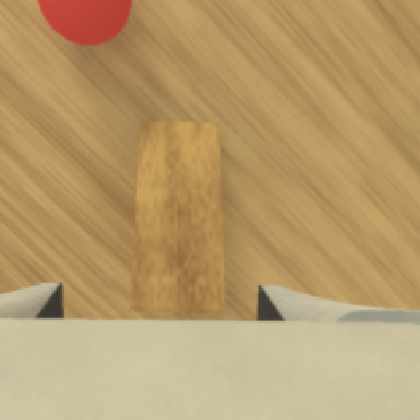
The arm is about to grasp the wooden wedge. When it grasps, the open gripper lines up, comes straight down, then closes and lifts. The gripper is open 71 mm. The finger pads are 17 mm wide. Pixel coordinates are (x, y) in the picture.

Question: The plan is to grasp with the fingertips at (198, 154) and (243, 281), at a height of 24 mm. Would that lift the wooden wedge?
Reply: No.
